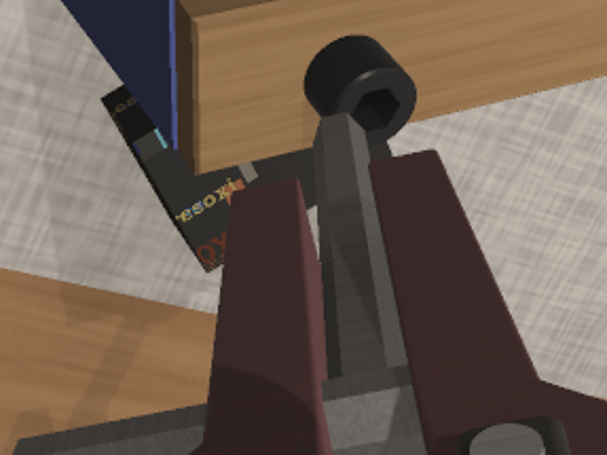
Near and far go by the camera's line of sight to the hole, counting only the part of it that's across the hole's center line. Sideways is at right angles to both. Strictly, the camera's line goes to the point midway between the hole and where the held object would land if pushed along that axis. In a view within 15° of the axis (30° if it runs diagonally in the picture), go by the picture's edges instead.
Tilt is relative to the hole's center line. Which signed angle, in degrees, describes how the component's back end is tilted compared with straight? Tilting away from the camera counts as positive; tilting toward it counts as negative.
-31°
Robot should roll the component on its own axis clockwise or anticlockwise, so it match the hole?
clockwise
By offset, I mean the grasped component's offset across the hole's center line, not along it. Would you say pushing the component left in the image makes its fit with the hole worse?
Yes
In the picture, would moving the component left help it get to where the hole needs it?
No
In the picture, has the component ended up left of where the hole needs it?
Yes
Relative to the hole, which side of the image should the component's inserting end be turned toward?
Left
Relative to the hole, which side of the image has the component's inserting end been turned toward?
Right
